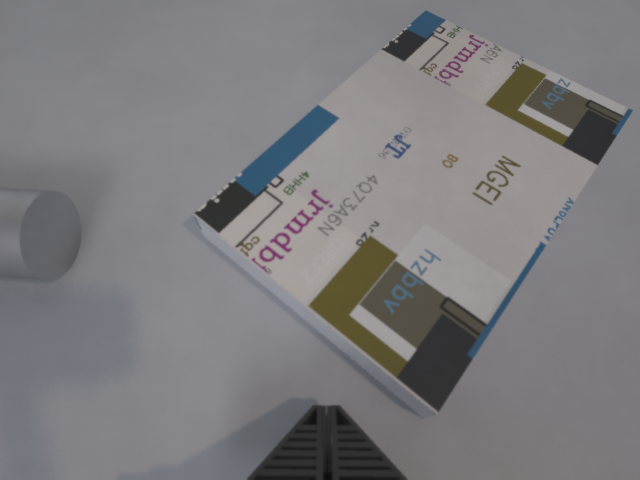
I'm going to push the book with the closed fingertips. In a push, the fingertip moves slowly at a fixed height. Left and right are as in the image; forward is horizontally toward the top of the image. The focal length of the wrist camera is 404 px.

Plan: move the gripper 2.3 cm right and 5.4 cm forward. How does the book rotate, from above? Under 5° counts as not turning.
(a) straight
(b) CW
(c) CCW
a

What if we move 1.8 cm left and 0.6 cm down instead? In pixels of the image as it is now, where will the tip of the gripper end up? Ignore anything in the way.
(280, 417)

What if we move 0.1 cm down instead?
(326, 416)
